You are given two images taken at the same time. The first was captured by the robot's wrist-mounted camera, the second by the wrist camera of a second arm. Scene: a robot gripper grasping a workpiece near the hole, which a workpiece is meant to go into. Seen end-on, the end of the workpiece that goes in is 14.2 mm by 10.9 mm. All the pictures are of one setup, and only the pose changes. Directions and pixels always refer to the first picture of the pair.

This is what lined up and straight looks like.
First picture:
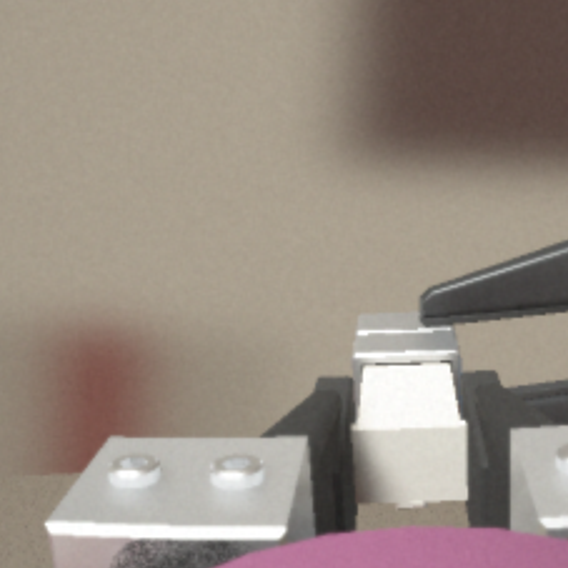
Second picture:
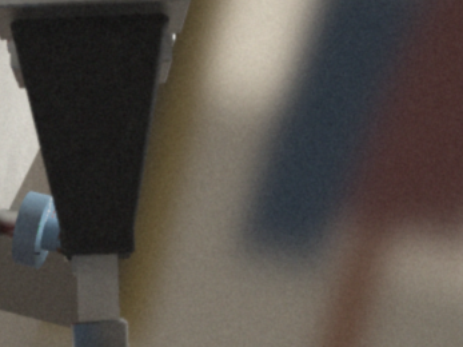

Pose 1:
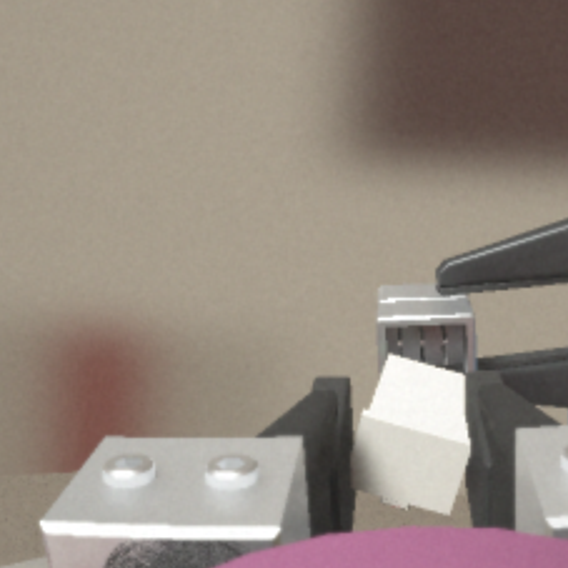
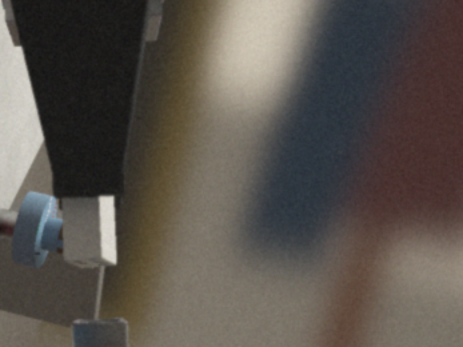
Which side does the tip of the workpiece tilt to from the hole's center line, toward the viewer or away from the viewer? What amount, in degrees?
0°
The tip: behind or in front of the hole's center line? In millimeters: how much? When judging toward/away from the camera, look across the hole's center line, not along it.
Behind, 1.6 mm
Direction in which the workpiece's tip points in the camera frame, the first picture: [0.11, -0.15, 0.98]
